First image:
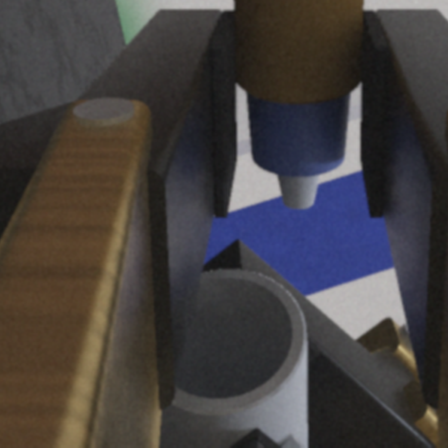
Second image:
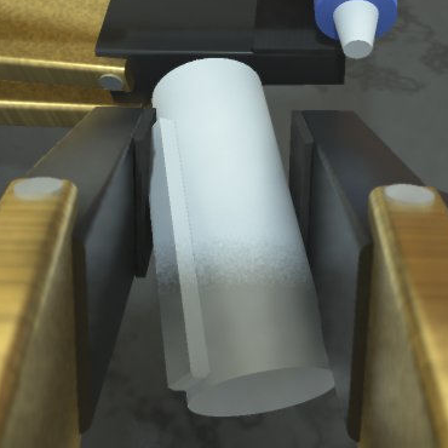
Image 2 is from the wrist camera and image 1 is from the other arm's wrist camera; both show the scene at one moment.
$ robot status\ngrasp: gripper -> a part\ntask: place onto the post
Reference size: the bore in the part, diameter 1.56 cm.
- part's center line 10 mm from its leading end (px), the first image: (228, 388)
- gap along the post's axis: 0.2 cm
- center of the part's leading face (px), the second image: (207, 94)
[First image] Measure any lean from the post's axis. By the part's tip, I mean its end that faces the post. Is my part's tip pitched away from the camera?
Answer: No.
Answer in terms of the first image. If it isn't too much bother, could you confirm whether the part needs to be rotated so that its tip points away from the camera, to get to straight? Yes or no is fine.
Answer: Yes
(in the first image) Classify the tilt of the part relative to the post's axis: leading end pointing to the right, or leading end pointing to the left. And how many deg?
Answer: 1° left
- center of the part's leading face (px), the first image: (223, 333)
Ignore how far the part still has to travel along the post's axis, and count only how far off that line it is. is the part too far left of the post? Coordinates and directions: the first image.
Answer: yes
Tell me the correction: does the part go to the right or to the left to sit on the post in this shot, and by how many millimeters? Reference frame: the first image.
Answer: To the right, 10 millimeters
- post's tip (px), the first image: (298, 201)
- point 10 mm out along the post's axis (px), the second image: (360, 101)
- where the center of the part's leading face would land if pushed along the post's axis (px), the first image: (222, 315)
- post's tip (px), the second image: (357, 49)
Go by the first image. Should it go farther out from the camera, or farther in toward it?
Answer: Farther out from the camera, 24 mm.
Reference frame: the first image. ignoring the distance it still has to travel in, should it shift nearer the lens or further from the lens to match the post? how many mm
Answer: further from the lens, 24 mm
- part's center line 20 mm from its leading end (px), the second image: (226, 196)
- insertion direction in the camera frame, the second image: [0.10, -0.79, 0.61]
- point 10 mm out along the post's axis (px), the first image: (298, 263)
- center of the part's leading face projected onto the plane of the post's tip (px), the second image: (208, 83)
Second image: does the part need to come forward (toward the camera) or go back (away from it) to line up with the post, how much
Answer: forward, 10 mm
